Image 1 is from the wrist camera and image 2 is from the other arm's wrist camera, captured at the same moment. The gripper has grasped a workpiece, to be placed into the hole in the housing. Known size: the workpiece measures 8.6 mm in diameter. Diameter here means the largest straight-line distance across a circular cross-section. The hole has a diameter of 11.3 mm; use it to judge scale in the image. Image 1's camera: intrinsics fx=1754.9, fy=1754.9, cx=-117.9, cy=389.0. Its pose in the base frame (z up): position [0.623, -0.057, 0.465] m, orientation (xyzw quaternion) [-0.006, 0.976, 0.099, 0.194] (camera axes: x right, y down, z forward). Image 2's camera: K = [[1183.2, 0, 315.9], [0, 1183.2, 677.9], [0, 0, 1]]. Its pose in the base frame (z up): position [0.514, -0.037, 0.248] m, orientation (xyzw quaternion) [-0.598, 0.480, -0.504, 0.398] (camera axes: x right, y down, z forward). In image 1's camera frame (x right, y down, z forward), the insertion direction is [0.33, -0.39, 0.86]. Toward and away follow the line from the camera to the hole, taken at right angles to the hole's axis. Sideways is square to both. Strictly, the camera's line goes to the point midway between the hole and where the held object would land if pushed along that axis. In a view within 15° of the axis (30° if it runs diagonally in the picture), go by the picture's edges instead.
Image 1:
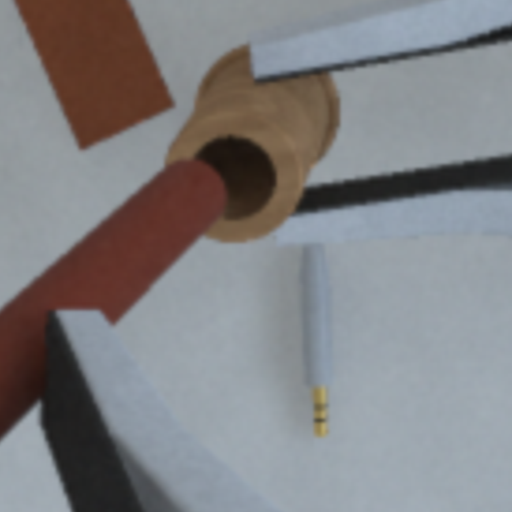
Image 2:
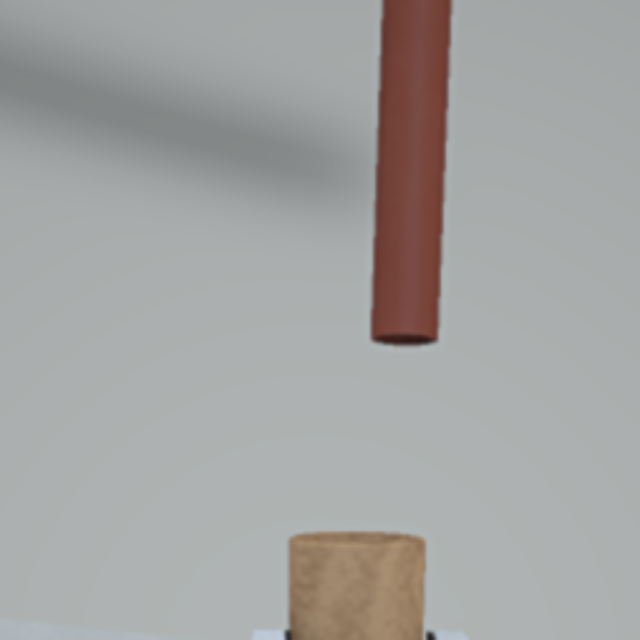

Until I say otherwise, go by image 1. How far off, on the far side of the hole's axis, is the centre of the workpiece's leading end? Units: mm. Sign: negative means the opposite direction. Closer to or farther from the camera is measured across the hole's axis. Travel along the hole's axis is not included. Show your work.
Image 1: tip at (189, 194), hole at (231, 178)
Image 2: tip at (404, 339), hole at (357, 537)
Let g be the gap along the axis, d the offset away from image 1's camera, and s the offset to the right in image 1
s ≈ -3.4 mm
In image 1 it looks 3.8 mm out along the axis: 0.32 g + 0.95 d + 0.02 s = 3.8
In image 2 it looks 24.7 mm out along the axis: 1.0 g + 0.05 d - 0.09 s = 24.7
Solving: g = 24.6 mm, d = -4.2 mm
Final answer: -4.2
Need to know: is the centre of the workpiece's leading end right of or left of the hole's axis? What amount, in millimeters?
3.4 mm left
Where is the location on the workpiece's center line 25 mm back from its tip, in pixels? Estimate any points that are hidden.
(117, 262)
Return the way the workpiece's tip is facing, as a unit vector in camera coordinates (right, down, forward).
[0.44, -0.37, 0.82]
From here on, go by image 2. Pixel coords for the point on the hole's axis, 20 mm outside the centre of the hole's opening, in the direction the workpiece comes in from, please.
(360, 378)
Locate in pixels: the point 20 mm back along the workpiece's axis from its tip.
(410, 175)
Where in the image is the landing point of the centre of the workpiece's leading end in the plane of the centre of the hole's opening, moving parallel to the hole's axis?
(399, 537)
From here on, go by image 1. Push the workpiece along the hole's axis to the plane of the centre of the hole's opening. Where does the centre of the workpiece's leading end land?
(223, 136)
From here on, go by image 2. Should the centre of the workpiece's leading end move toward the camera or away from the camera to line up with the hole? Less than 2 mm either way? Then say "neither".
neither
